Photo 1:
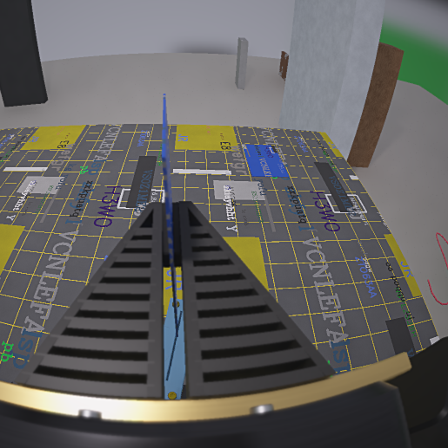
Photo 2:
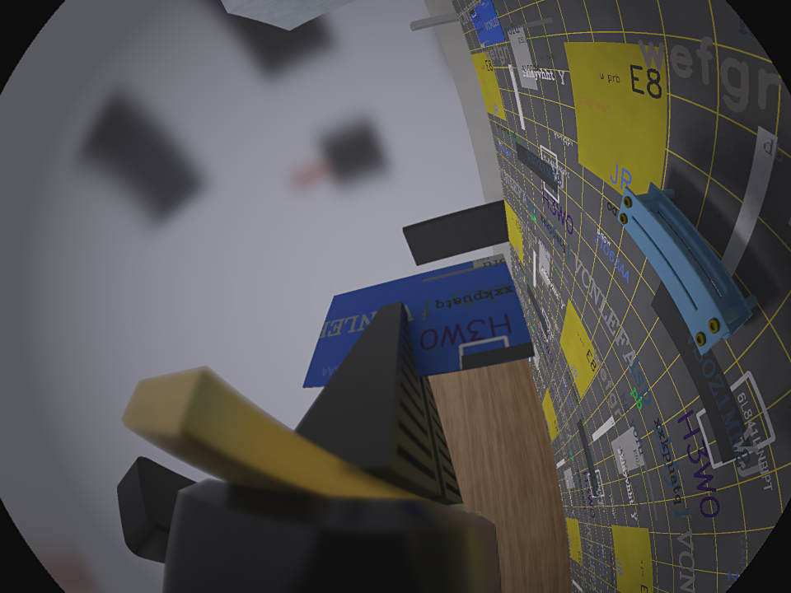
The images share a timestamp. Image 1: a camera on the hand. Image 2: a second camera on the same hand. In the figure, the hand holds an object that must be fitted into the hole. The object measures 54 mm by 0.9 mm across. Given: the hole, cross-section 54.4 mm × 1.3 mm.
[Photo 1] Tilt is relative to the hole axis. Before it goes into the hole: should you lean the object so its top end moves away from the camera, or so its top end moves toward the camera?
toward

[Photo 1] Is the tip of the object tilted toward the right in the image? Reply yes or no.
yes

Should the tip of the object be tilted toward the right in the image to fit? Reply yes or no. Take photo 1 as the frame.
no

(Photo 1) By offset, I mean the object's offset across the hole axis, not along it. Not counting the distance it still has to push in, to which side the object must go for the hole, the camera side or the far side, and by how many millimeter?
To the camera side, 2 mm.

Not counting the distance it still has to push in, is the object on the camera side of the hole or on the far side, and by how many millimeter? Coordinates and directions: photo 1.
On the far side, 2 mm.

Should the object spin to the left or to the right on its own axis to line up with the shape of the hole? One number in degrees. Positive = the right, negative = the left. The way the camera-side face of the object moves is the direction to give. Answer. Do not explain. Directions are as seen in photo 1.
-12
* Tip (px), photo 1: (175, 288)
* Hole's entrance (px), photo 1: (174, 344)
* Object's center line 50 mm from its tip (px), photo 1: (170, 208)
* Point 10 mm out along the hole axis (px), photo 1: (174, 338)
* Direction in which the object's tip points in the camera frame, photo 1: [0.06, 0.83, 0.56]
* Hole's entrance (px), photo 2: (663, 257)
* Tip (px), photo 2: (517, 295)
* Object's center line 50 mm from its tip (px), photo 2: (392, 322)
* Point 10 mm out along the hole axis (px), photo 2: (649, 262)
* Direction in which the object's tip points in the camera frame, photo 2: [0.92, -0.22, -0.32]
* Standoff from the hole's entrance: 72 mm
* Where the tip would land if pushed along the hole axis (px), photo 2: (661, 253)
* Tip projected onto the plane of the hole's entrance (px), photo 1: (175, 340)
